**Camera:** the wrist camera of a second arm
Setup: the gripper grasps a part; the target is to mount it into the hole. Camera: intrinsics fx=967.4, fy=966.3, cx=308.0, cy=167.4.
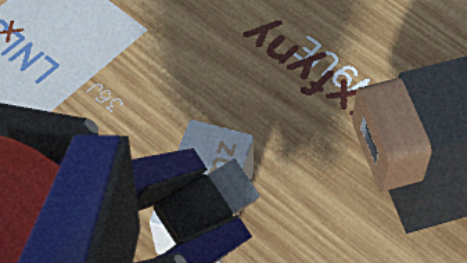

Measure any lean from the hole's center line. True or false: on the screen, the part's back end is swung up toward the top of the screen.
False
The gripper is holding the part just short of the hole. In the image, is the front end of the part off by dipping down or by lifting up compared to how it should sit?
up
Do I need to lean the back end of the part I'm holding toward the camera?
No.
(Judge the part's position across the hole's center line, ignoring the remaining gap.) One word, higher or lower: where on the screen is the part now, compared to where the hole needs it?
lower
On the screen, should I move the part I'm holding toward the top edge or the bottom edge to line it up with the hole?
top
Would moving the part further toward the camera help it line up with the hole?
No
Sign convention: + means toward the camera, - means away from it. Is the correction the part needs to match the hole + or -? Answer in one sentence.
The correction is -.
